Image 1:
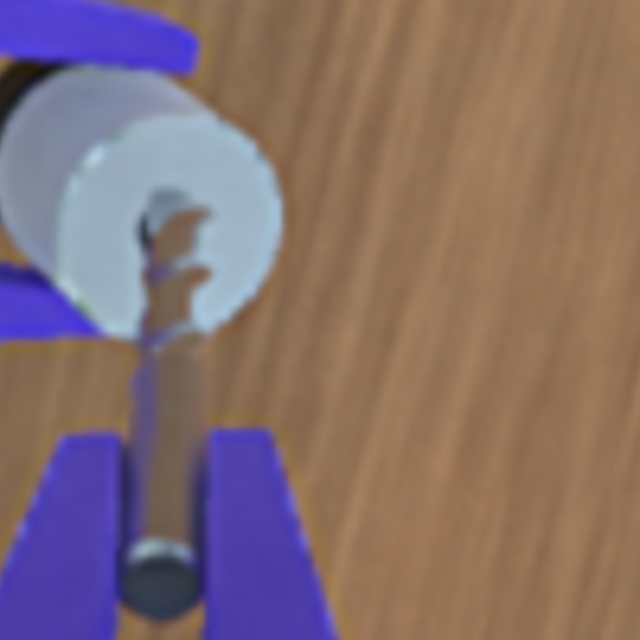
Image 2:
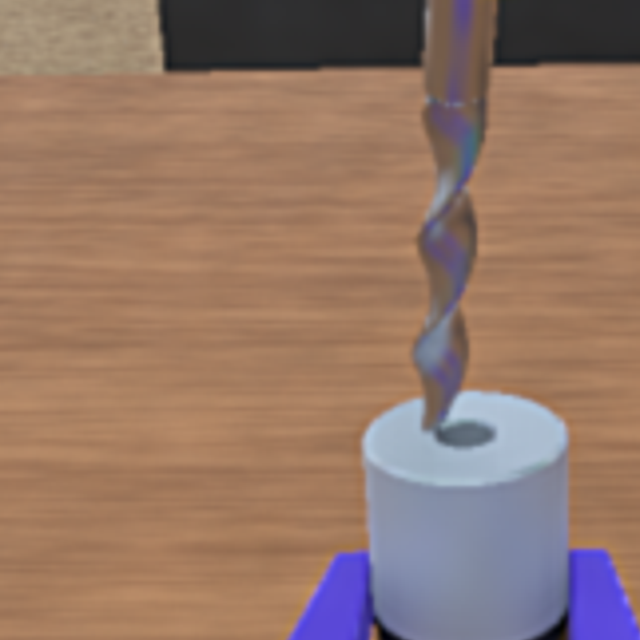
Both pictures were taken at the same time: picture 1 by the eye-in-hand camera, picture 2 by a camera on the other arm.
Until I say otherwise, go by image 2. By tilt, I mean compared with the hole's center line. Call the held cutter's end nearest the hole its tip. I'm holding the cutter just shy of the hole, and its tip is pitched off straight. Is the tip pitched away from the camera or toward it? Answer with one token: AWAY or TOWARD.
AWAY
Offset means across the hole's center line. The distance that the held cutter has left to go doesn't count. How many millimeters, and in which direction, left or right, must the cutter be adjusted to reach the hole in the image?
2 mm, right
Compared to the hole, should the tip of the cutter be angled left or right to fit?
Right.
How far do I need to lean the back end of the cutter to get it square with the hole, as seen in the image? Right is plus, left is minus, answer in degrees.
-4°
